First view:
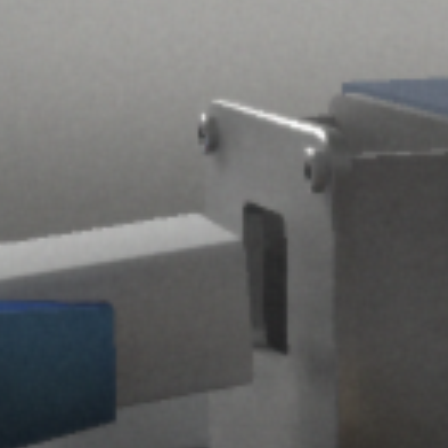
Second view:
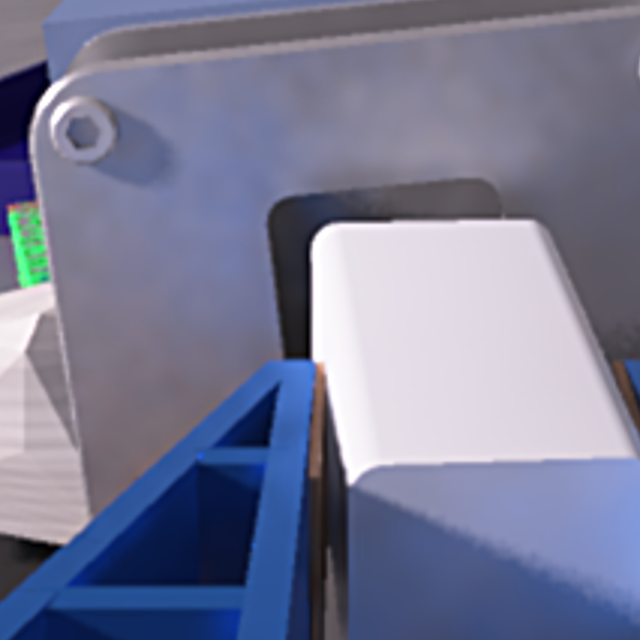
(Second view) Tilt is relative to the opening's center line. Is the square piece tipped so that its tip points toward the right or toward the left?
Its tip points toward the left.
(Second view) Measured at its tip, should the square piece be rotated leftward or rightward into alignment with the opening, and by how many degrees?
Rightward, 4°
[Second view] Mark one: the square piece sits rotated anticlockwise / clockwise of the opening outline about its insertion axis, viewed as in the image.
clockwise
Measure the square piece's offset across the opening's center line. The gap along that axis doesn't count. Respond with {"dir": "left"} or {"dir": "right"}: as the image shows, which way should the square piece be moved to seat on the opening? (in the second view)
{"dir": "left"}
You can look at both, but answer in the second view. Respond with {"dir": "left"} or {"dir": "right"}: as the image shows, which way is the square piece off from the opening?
{"dir": "right"}
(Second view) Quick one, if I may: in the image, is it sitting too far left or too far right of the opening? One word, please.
right
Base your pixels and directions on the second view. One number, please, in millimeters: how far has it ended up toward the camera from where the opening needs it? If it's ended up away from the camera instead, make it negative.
-1.1 mm
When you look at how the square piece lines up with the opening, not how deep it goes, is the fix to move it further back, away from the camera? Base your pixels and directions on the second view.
No
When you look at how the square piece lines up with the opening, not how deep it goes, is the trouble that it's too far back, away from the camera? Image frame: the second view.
Yes
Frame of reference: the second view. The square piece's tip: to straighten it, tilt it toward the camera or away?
Away, by 5°.
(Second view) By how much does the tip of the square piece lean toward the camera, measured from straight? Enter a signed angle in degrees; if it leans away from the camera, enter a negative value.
5°
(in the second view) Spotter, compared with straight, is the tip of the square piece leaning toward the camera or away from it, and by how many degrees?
Toward the camera, 5°
